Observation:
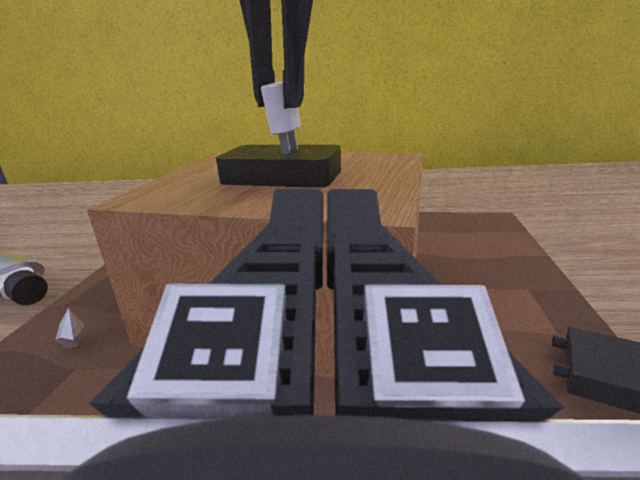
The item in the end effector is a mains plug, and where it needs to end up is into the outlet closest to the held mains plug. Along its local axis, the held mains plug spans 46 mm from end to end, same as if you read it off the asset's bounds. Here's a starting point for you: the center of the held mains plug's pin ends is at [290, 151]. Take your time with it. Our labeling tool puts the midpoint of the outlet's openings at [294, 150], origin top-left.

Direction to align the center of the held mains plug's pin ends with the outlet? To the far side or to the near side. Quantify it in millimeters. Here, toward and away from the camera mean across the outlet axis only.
Can't tell exactly from this view: probably between 3.0 mm to the near side and 12.0 mm to the far side. A closer look or another angle would help.
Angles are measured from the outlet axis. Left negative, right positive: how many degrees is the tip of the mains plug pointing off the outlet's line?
6°
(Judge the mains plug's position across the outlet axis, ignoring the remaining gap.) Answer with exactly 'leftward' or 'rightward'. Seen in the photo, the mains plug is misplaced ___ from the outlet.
leftward
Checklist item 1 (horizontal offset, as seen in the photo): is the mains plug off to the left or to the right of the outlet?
Left
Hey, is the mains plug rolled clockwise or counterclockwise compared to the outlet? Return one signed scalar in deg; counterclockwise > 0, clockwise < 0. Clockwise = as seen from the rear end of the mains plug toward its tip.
-5
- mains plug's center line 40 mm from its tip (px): [278, 92]
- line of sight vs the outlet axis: 79°
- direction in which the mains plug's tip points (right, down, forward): [0.16, 0.89, 0.43]
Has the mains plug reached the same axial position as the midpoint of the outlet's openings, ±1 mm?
yes
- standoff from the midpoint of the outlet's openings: 0.8 mm
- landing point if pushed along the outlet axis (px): [290, 152]
